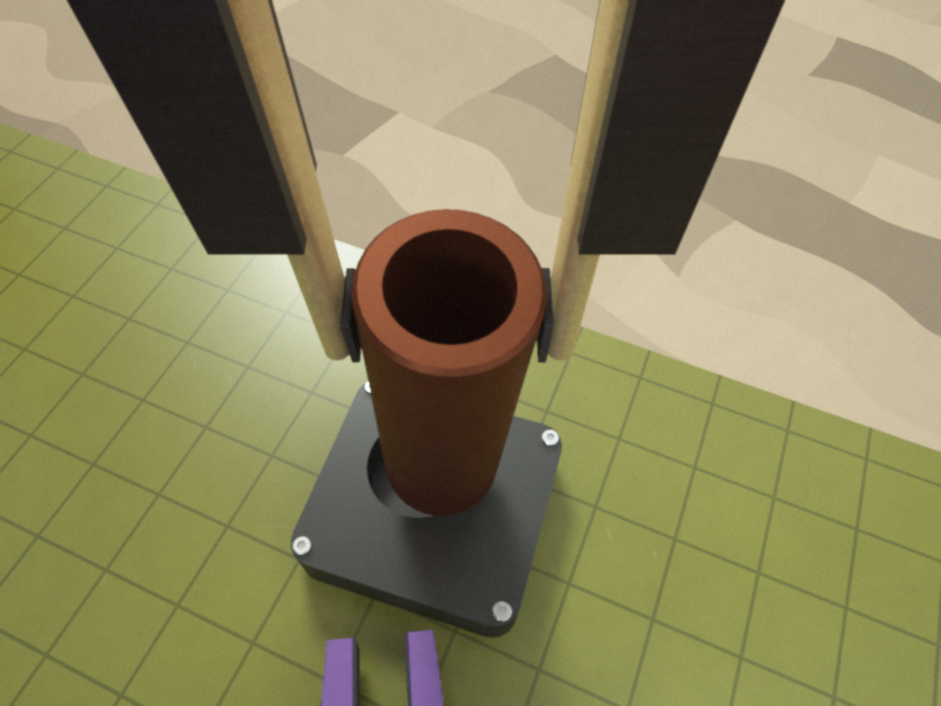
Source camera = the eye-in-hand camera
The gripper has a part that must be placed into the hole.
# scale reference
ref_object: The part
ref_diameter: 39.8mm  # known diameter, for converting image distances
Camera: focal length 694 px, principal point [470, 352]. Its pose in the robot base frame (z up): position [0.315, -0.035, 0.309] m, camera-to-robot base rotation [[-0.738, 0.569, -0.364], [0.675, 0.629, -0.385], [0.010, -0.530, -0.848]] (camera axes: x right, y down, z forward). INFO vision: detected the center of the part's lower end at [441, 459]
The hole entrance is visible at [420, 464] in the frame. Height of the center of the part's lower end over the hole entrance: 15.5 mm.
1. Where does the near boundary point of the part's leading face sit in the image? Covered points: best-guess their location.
[447, 515]
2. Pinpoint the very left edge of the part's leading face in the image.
[385, 465]
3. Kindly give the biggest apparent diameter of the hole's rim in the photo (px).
108
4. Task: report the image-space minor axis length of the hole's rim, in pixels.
100
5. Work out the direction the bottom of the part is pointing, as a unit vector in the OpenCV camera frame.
[-0.05, 0.44, 0.90]
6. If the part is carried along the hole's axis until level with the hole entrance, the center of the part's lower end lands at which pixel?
[442, 476]
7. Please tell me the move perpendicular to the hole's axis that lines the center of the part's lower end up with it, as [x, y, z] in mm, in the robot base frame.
[3.0, -8.9, 0.0]
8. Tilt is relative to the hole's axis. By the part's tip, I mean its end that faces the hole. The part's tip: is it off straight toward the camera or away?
Away, by 6.1°.
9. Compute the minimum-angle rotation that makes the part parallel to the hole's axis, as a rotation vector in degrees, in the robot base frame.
[6, -2, 0]
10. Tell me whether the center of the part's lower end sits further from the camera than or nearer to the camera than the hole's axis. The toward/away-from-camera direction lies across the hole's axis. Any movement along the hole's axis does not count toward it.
nearer
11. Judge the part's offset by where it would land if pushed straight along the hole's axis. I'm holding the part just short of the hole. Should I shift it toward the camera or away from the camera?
I should shift it away from the camera.
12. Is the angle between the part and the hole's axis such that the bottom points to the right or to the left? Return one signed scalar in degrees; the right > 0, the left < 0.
-1.7
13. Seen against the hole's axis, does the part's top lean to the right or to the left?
right
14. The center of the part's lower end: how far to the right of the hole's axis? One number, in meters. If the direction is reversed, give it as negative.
+0.0077
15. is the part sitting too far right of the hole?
yes
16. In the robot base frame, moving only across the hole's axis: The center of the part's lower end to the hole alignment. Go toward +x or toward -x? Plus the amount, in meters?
0.0030 m +x
